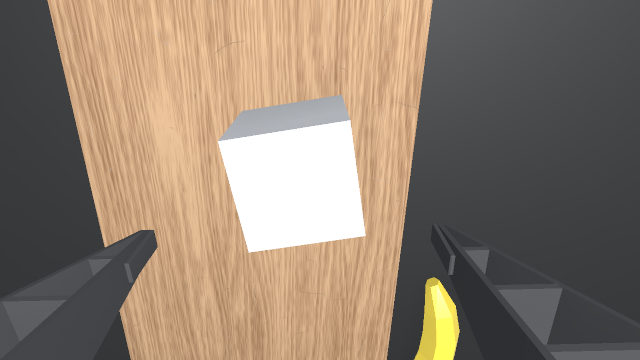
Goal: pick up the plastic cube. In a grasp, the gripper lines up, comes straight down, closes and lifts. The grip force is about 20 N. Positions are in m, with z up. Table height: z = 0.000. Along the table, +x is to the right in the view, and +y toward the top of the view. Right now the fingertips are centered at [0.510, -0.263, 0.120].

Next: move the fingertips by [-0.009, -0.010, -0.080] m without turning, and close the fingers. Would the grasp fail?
No
